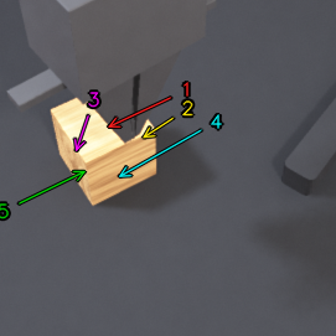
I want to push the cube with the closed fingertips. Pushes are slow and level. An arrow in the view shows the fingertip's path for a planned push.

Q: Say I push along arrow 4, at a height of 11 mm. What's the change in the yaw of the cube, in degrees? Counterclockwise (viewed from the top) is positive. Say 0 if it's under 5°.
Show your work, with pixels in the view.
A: The push goes from (201, 130) to (120, 176).
In the view, it goes mostly left.
The center of mass is at (105, 142). Projected to the push's height, it's at (106, 155).
The push's line passes below the center of mass.
Pushing left, below the center of mass, turns it clockwise.
Answer: -45
